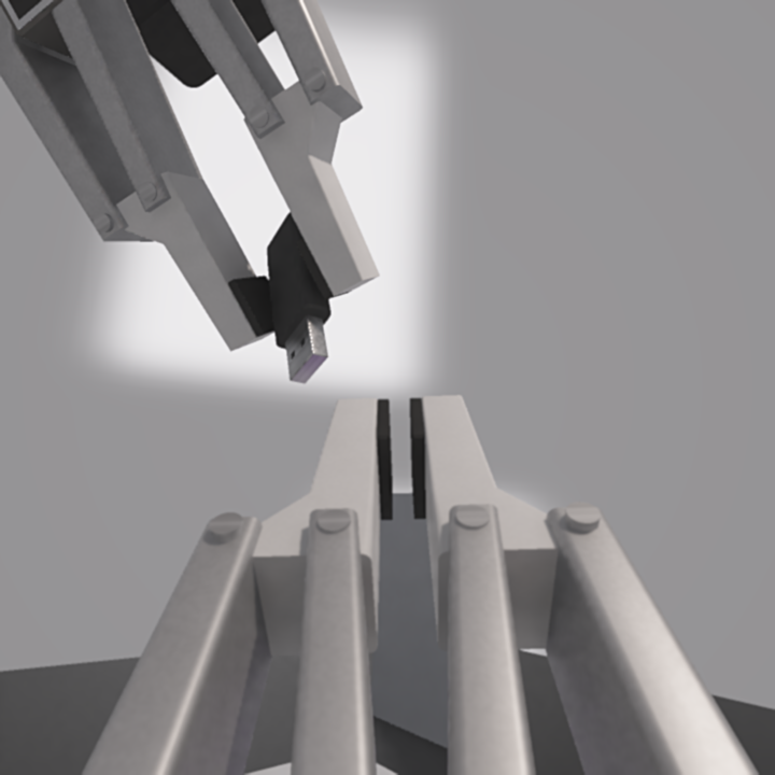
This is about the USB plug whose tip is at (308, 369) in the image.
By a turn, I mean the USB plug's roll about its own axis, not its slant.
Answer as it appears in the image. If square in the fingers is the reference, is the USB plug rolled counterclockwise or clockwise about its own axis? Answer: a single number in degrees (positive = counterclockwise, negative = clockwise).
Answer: 28

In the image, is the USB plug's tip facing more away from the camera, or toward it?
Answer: toward

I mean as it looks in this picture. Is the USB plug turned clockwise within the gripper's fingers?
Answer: no

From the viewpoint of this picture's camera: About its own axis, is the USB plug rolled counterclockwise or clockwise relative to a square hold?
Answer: counterclockwise

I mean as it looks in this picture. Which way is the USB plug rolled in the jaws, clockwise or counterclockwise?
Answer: counterclockwise
